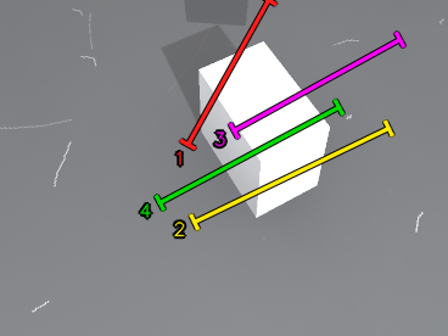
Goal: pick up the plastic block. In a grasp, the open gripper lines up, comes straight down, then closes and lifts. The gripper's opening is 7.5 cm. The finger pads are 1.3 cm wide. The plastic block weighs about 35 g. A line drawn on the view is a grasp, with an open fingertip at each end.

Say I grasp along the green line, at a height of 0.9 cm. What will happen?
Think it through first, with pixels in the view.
Open fingertips: (159, 202) and (338, 107)
Way in: clear.
The fingers overlap it by 2.9 cm from their tips.
Width at the pads: 2.5 cm
Once gripped, the pads press on it head-on.
Weight: about 35 g
Center of mass: (259, 129), 0.2 cm horizontally from the middle of where it's gripped
The pads can hold that.
Answer: It's held firmly, and lifts cleanly.
